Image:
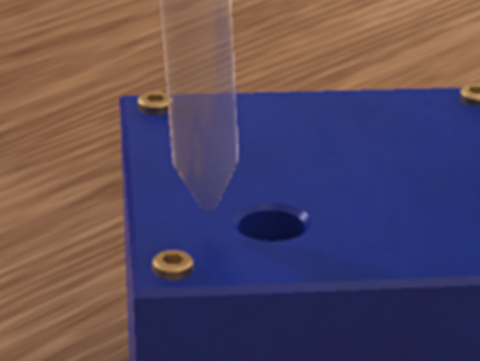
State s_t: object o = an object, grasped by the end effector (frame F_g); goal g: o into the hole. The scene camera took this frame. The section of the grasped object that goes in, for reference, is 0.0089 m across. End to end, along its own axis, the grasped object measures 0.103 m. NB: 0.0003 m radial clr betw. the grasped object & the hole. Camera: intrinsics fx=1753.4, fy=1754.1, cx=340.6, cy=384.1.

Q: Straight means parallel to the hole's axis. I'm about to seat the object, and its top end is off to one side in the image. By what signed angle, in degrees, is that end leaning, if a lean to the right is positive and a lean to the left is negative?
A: -2.4°

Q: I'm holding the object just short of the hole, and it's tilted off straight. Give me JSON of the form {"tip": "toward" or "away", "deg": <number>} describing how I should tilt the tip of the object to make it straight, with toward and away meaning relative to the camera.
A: {"tip": "toward", "deg": 8.6}

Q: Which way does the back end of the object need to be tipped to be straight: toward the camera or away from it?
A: The back end needs to be tipped away from the camera.

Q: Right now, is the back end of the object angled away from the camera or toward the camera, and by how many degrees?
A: Toward the camera, 8.6 degrees

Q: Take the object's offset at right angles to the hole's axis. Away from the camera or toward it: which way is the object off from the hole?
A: toward

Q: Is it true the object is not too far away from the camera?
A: Yes

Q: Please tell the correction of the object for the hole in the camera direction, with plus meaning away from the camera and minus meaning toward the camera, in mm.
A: +2.0 mm

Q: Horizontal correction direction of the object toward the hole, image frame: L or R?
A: R

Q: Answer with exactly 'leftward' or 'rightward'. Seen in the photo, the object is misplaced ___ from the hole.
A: leftward
